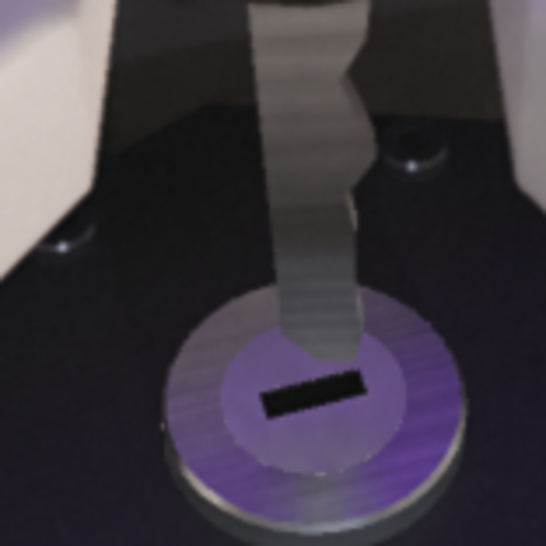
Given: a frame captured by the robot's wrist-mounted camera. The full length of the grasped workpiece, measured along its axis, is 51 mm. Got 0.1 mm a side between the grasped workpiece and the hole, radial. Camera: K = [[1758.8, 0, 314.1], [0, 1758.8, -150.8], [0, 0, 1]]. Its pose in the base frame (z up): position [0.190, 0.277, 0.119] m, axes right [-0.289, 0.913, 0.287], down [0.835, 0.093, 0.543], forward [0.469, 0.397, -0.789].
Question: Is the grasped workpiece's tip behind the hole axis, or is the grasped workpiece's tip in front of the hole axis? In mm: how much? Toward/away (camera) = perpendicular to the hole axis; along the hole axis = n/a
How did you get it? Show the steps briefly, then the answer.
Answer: Tip at (337, 349), hole at (313, 393)
Gap along the axis ≈ 6.4 mm
Pushed straight in, it lands at (338, 409)
Its miss has a component of 16.4 px toward the viewer
Scale that way ≈ 11.85 px/mm
Offset = 16.4 / 11.85 = 1.4 mm
=> 1.4 mm in front
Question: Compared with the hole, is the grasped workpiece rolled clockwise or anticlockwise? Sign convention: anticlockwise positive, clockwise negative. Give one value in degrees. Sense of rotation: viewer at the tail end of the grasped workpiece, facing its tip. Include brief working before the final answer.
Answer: Across its tip, its midline runs from (322, 350) to (353, 348)
Matched to the hole, that would run from (322, 353) to (352, 345)
So it's rolled about 16° clockwise
=> -16
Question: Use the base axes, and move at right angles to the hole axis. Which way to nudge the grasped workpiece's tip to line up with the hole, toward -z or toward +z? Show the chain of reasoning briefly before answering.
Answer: Move to the right ≈ -1.7 mm, along [-0.30, 0.91, 0.28]
Move away from the viewer ≈ 1.4 mm, along [-0.09, 0.27, -0.96]
z: -1.7 × 0.28 + 1.4 × -0.96 = -1.8 mm
=> -z
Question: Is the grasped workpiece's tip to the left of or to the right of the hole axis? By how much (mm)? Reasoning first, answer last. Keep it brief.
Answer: Tip at (337, 349), hole at (313, 393)
Gap along the axis ≈ 6.4 mm
Pushed straight in, it lands at (338, 409)
Its miss has a component of 24.6 px to the right
Scale that way ≈ 14.32 px/mm
Offset = 24.6 / 14.32 = 1.7 mm
=> 1.7 mm right
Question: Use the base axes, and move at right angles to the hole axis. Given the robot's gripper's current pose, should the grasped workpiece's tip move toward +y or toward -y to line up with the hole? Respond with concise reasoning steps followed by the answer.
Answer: Move to the right ≈ -1.7 mm, along [-0.30, 0.91, 0.28]
Move away from the viewer ≈ 1.4 mm, along [-0.09, 0.27, -0.96]
y: -1.7 × 0.91 + 1.4 × 0.27 = -1.2 mm
=> -y
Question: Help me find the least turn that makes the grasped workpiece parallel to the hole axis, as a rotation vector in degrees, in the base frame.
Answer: [0, 0, -3]
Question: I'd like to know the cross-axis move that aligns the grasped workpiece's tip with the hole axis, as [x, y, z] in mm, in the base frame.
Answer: [0.4, -1.2, -1.8]
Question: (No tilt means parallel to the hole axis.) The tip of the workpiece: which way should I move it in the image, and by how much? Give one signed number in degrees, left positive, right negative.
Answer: 2°
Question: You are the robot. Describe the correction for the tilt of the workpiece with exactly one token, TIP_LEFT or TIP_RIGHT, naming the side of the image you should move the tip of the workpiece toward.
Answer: TIP_LEFT
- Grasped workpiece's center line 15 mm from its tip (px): (326, 195)
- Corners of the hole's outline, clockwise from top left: (258, 393), (358, 367), (368, 394), (267, 420)
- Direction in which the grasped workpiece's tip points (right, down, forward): [0.06, 0.81, 0.58]
